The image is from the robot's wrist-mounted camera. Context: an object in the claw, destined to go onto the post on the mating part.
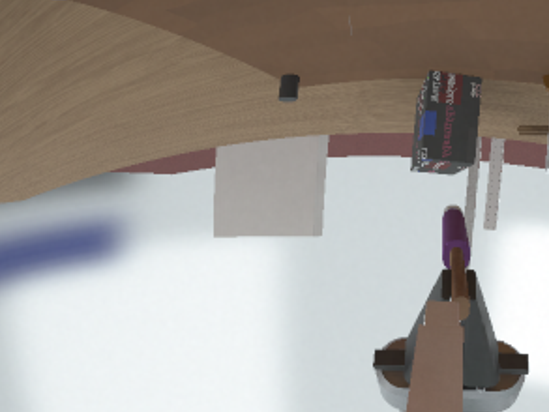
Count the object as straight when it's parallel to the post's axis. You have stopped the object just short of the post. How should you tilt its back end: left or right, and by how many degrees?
Right, 2°
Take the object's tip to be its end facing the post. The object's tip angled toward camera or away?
toward
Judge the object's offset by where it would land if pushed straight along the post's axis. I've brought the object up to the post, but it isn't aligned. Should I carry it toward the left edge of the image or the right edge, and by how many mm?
The right edge, 7.0 mm
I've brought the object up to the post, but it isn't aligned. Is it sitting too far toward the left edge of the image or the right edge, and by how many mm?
The left edge, 7.0 mm
